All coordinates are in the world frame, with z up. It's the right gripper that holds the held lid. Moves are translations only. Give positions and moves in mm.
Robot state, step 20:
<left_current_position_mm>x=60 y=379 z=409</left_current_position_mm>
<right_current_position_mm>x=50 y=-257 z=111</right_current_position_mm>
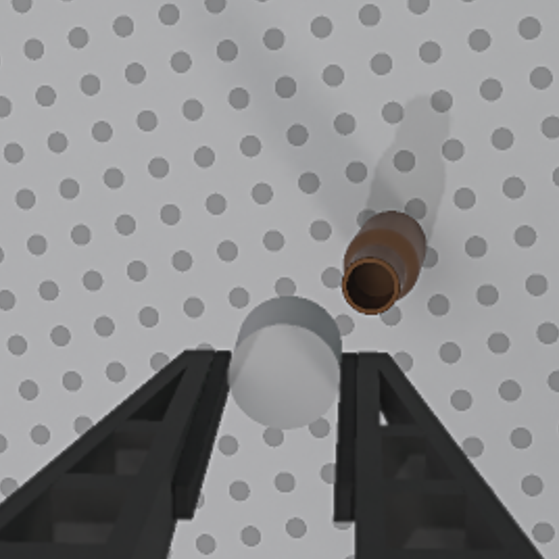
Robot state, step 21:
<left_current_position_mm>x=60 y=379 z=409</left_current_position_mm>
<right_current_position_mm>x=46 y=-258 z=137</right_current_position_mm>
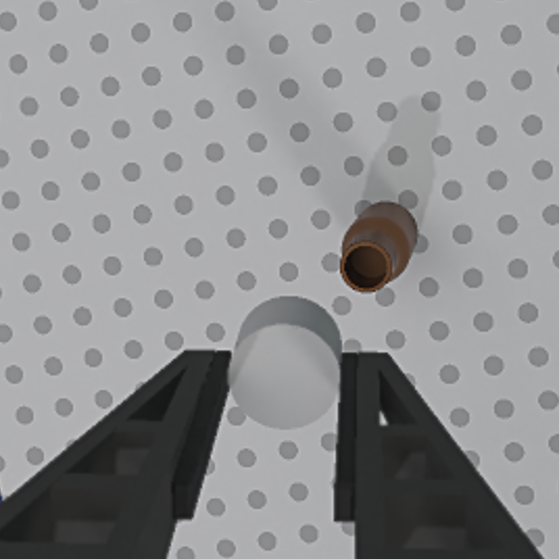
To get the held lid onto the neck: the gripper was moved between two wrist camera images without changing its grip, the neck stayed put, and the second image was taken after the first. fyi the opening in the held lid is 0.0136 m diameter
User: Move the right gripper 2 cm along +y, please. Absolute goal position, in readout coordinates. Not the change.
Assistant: x=46 y=-238 z=137

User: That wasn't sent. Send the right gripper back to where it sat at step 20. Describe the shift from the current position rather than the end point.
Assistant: x=4 y=1 z=-26
